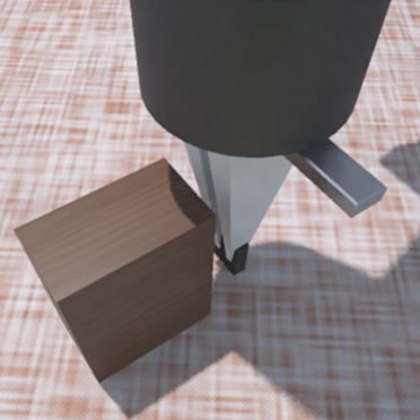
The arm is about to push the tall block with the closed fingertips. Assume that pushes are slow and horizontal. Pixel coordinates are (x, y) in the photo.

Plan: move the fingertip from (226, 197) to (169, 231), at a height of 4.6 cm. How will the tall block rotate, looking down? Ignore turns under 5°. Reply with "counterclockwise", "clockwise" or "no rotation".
no rotation
